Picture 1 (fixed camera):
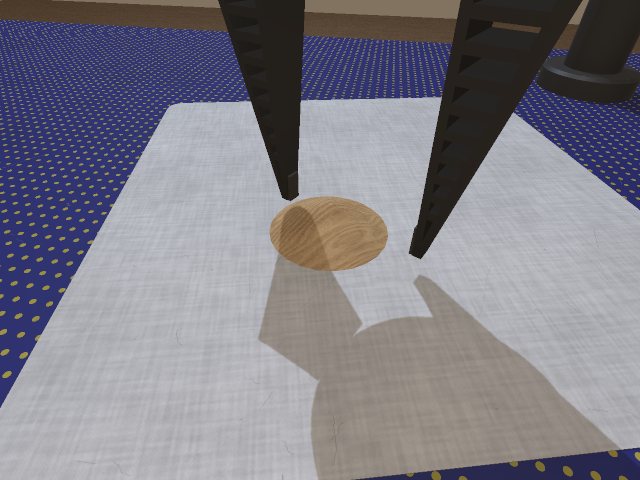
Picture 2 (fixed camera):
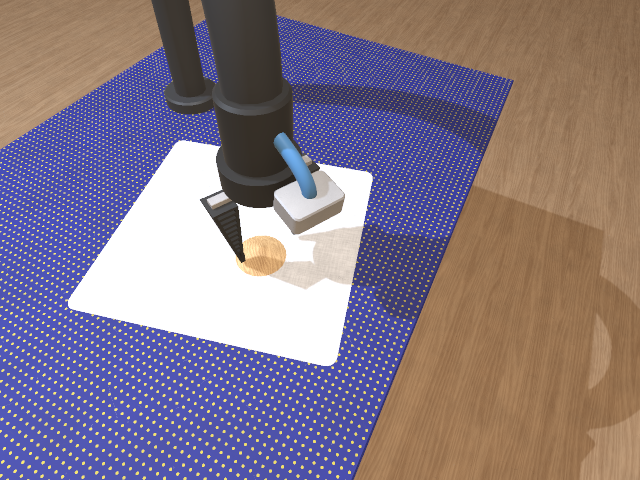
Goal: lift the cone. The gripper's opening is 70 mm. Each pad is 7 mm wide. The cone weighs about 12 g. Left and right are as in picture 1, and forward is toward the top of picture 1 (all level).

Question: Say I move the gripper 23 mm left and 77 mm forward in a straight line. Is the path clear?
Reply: Yes
